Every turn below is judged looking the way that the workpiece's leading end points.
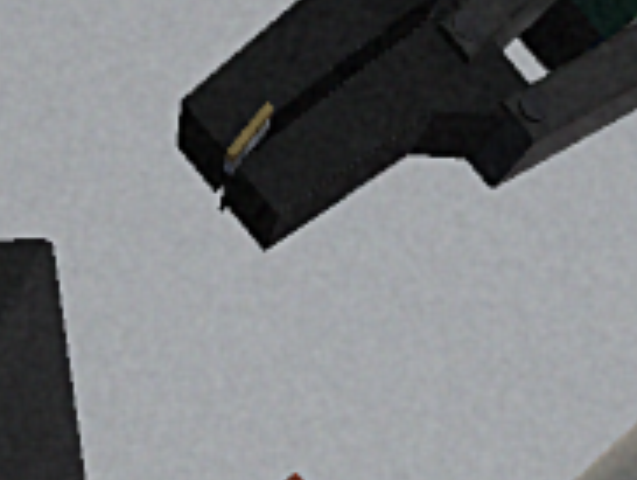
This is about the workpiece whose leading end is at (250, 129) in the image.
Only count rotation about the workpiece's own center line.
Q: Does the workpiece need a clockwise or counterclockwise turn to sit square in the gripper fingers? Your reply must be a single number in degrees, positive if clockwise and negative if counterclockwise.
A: -13
